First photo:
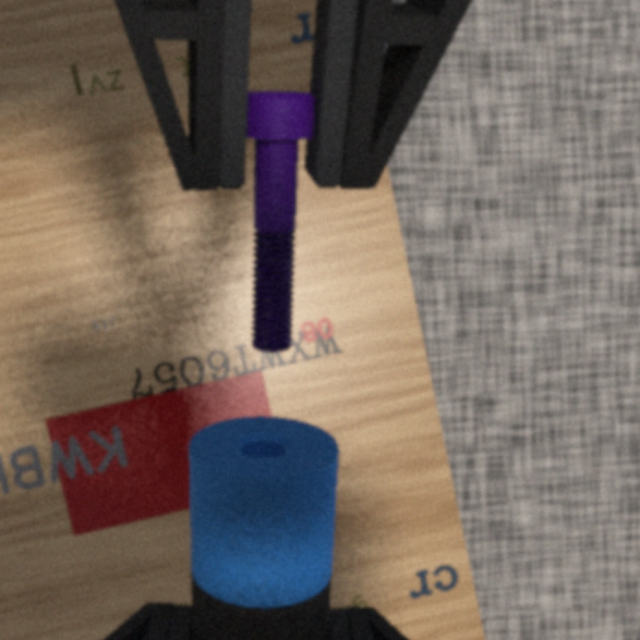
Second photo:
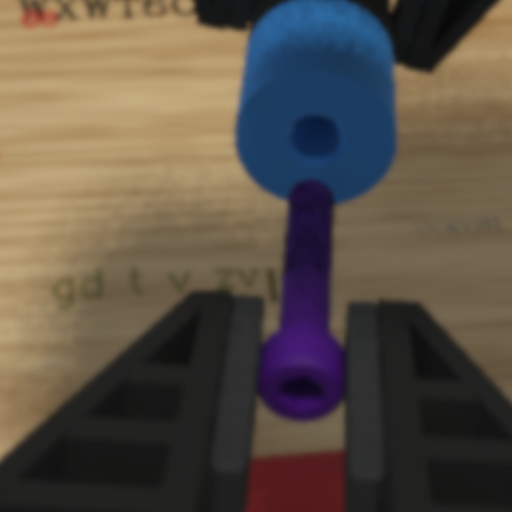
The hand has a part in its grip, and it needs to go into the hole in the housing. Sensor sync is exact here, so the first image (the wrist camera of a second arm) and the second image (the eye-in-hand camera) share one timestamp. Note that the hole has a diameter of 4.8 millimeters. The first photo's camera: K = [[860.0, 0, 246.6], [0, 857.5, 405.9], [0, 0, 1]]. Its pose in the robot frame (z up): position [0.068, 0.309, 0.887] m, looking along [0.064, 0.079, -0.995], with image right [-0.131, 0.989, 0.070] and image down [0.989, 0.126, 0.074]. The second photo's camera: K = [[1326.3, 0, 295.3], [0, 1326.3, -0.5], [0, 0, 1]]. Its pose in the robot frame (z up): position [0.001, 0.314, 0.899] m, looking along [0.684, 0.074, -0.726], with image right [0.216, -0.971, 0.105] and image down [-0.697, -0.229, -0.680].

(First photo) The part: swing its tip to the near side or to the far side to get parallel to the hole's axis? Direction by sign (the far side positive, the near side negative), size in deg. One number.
0

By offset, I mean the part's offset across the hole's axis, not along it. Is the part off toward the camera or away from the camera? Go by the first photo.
toward the camera

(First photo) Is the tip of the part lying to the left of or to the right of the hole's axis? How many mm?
Right, 0.5 mm
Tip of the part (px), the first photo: x=271, y=346
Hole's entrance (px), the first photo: x=264, y=445
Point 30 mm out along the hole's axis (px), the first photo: x=271, y=139
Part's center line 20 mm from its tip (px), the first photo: x=277, y=127
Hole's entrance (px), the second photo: x=315, y=140
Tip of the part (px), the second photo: x=311, y=197
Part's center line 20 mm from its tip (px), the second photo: x=302, y=365
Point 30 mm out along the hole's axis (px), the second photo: x=304, y=372
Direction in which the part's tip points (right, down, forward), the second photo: [0.04, -0.47, 0.88]
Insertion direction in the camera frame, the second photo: [0.04, -0.47, 0.88]
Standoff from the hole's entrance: 11.2 mm
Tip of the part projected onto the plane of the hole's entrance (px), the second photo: x=314, y=123
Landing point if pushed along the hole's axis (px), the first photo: x=268, y=452

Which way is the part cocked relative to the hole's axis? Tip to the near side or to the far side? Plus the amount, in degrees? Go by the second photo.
0 degrees

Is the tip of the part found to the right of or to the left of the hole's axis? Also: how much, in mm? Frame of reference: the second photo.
Left, 0.2 mm
